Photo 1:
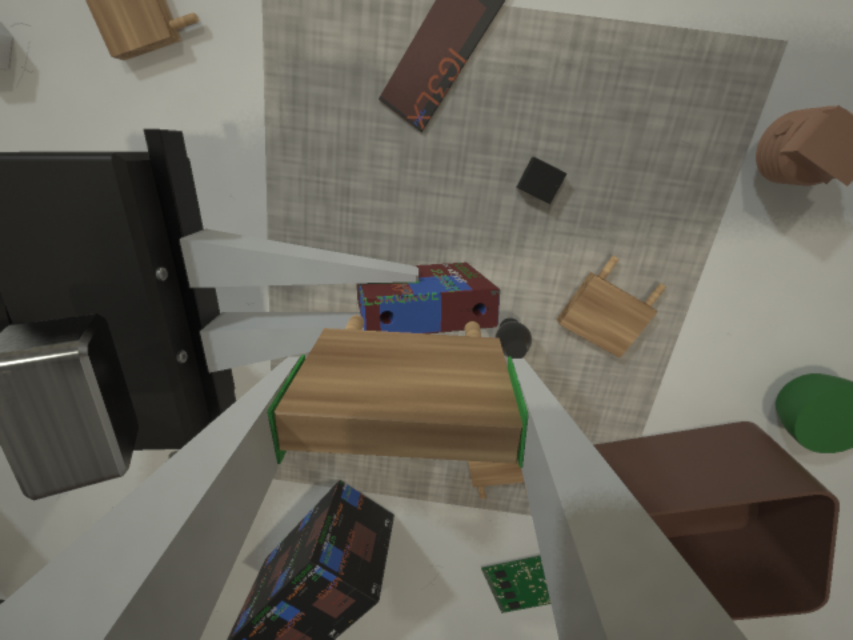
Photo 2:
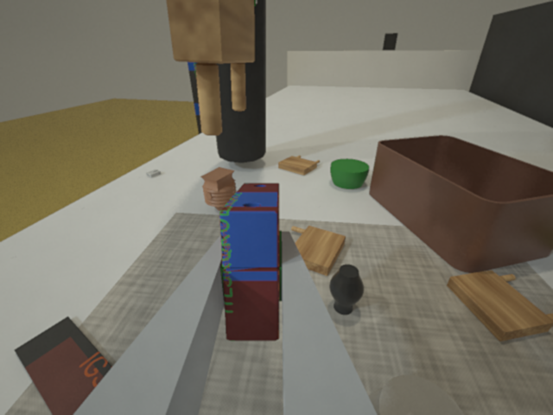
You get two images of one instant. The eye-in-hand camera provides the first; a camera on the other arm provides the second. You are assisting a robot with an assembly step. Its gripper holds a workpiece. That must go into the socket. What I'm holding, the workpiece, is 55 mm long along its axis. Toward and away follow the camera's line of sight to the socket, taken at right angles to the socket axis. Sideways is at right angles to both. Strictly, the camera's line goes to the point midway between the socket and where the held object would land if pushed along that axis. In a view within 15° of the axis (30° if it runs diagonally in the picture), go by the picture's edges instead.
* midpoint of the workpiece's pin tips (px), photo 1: (414, 324)
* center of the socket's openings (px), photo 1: (434, 313)
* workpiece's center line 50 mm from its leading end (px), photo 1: (400, 424)
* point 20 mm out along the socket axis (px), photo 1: (448, 334)
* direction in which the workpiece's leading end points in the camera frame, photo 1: [0.03, -0.40, 0.91]
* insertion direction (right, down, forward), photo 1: [-0.23, -0.36, 0.90]
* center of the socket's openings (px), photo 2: (256, 193)
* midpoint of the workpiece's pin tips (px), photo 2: (228, 119)
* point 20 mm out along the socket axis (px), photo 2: (255, 138)
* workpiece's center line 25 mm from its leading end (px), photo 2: (223, 22)
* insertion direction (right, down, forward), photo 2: [0.00, 0.97, 0.23]
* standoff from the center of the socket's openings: 25.6 mm
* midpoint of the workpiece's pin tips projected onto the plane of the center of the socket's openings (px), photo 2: (231, 200)
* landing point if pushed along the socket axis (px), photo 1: (401, 298)

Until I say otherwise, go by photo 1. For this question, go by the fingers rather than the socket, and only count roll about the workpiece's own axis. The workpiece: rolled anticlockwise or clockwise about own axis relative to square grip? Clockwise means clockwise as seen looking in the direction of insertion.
clockwise

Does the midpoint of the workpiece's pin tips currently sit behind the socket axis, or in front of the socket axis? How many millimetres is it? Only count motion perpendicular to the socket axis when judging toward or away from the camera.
in front, 12.5 mm

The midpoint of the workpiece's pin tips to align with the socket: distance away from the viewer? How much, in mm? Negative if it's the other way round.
+12.5

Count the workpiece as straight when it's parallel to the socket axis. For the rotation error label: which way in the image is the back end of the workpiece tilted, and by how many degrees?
Left, 14.1°

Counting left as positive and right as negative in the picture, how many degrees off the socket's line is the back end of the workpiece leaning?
14.1°

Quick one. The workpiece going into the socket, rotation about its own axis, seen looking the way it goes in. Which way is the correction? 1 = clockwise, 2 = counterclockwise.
2

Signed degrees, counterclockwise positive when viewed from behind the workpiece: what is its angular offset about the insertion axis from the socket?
-2.7

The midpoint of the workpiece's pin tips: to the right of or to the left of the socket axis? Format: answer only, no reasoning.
left

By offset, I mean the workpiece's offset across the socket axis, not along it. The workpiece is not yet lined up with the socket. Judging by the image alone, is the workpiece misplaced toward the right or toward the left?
Toward the left
